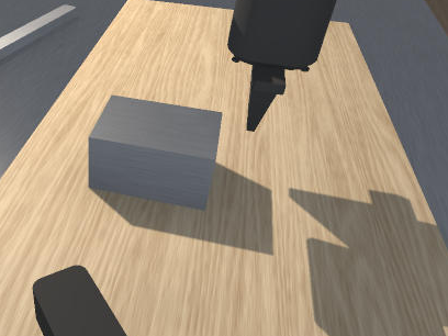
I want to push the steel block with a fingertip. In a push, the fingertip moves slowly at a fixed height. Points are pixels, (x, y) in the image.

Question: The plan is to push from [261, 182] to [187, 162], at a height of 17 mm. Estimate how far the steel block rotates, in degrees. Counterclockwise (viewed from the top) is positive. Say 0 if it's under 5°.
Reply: 0
